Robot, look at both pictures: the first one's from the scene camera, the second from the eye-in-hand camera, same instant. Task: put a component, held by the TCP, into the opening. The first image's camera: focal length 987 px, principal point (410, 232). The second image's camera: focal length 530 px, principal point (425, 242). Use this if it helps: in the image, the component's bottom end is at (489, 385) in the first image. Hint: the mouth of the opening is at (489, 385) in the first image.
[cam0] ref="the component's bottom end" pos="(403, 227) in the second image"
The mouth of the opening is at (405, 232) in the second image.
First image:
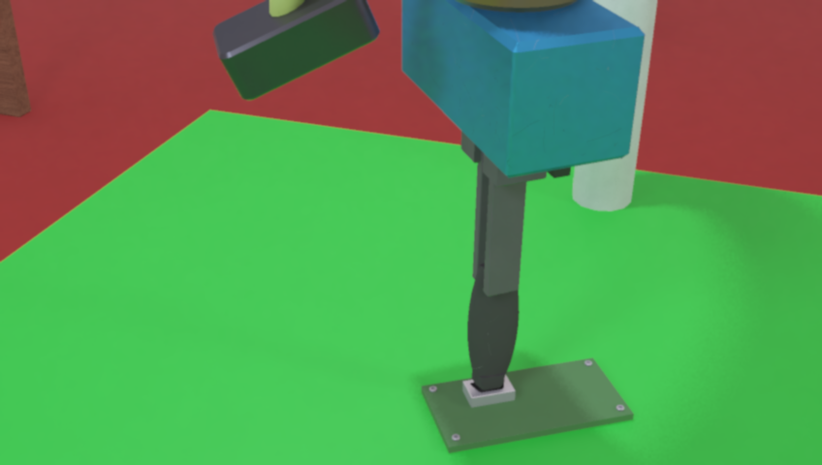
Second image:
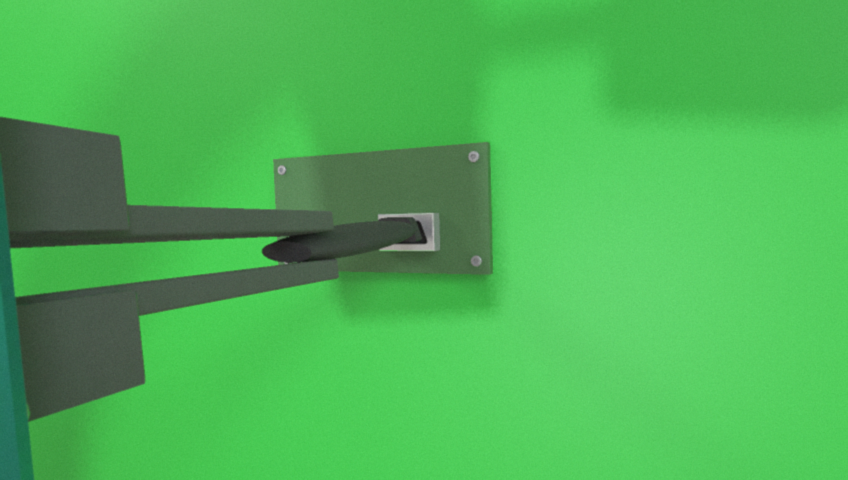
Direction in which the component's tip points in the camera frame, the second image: [0.40, -0.12, 0.91]
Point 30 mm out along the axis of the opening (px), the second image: (370, 236)
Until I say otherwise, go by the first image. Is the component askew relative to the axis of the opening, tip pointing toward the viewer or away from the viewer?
Toward
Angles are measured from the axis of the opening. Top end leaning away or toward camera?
away
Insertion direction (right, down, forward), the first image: [-0.01, 0.87, 0.48]
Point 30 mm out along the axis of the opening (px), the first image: (491, 340)
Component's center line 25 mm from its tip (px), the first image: (491, 346)
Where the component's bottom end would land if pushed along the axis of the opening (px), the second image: (405, 227)
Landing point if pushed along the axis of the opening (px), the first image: (489, 387)
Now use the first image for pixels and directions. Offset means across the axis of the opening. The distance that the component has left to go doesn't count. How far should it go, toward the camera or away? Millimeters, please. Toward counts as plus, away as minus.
-2.0 mm
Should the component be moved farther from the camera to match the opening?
Yes
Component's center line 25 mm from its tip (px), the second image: (373, 234)
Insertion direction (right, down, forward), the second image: [0.39, -0.07, 0.92]
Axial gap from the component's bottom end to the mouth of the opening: 2.0 mm
